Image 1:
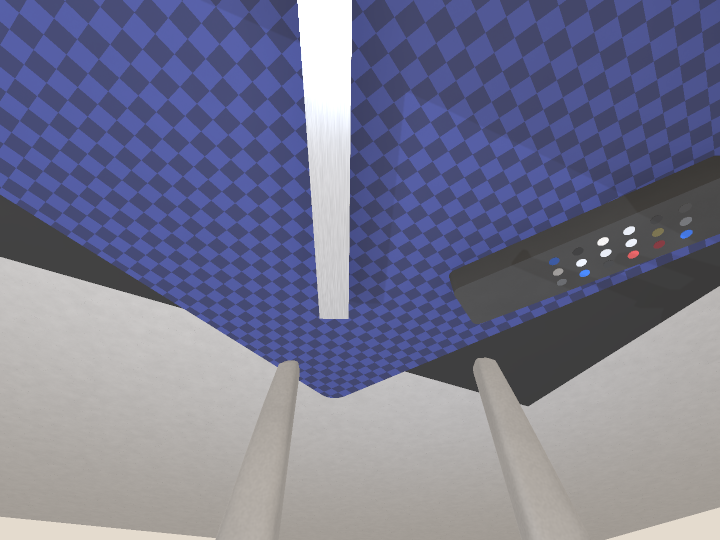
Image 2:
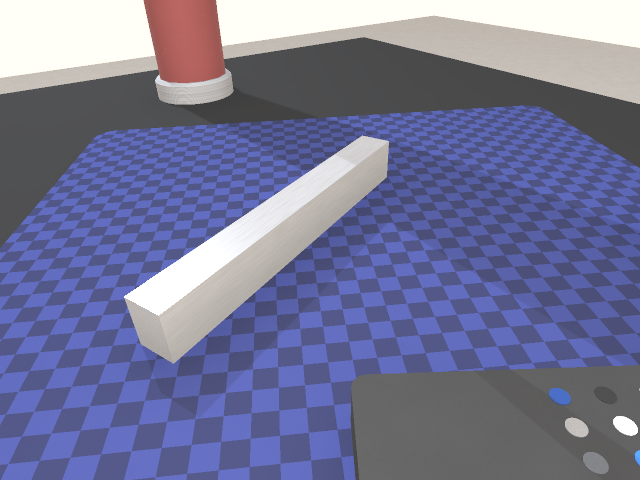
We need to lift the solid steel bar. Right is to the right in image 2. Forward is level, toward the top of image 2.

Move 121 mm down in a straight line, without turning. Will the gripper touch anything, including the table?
Yes
